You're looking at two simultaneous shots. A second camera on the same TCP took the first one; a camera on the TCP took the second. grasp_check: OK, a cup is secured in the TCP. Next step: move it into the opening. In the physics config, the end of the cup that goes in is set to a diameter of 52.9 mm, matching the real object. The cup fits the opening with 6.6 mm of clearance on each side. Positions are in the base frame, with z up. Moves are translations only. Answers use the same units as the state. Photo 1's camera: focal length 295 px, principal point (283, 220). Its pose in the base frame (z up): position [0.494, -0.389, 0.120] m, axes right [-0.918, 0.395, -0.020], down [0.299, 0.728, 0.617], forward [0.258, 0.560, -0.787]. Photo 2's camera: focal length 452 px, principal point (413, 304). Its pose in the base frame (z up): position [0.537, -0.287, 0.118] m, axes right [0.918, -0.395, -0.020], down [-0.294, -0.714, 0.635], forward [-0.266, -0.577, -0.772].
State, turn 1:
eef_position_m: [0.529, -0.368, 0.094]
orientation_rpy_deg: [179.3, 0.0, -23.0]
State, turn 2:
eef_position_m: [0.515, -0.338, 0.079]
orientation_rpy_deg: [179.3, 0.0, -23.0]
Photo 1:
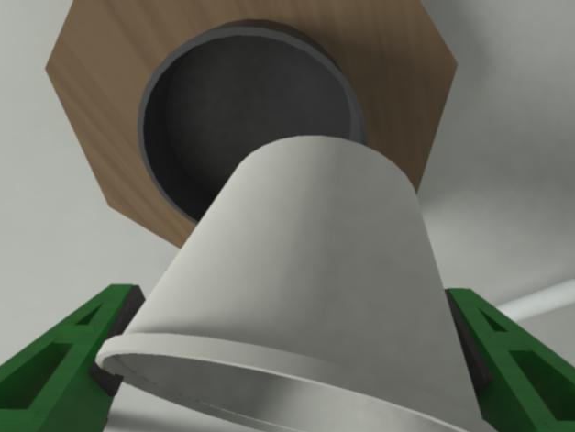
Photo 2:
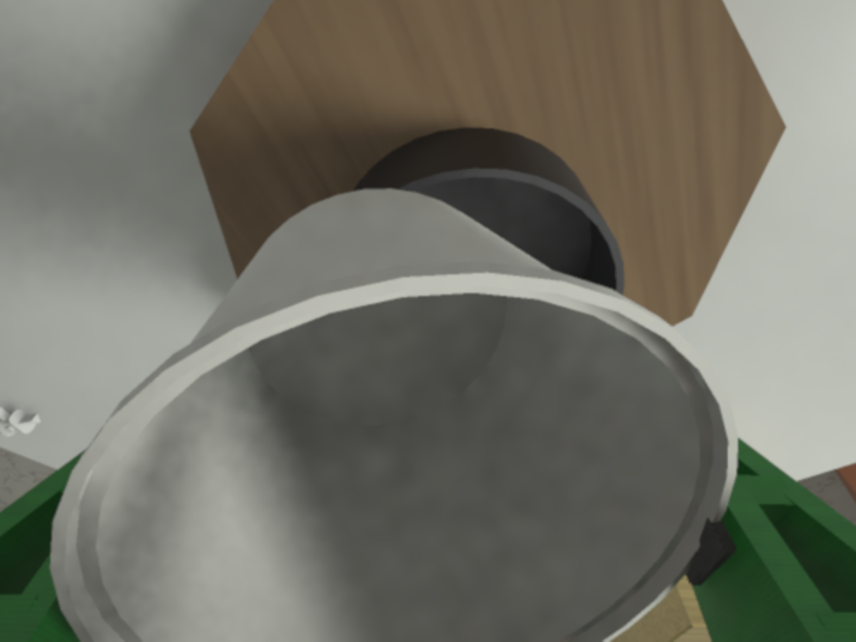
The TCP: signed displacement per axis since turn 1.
[-0.014, 0.030, -0.015]
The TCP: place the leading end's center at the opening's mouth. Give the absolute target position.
[0.529, -0.355, 0.063]
